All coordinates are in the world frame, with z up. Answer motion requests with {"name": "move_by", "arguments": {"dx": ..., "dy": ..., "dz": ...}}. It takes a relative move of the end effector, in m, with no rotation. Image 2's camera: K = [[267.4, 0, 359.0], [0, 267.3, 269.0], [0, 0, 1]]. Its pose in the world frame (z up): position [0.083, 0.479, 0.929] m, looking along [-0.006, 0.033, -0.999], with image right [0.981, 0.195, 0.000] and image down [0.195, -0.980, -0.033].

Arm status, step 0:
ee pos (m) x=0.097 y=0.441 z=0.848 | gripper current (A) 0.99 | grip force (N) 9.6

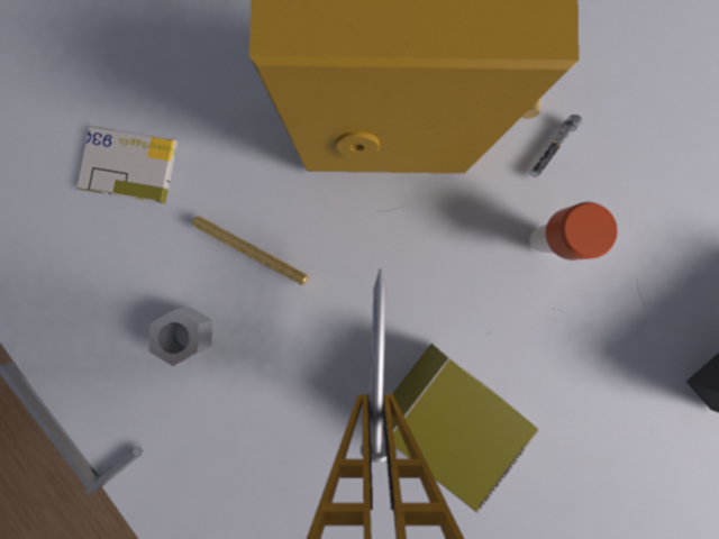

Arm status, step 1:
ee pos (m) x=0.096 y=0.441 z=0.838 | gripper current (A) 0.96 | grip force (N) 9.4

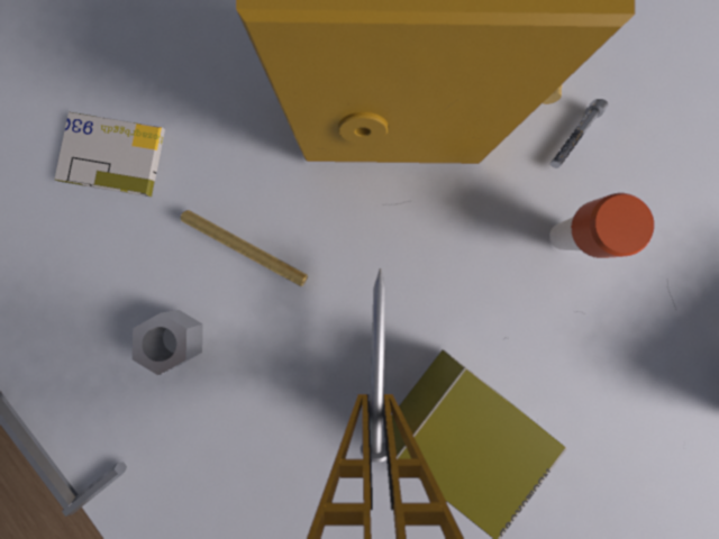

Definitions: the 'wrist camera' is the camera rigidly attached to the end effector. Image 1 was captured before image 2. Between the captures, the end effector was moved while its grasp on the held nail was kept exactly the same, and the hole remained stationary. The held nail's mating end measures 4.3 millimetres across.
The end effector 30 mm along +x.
{"name": "move_by", "arguments": {"dx": 0.030, "dy": 0.000, "dz": 0.000}}
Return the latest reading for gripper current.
0.96 A
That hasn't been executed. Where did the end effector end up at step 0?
x=0.097 y=0.441 z=0.848
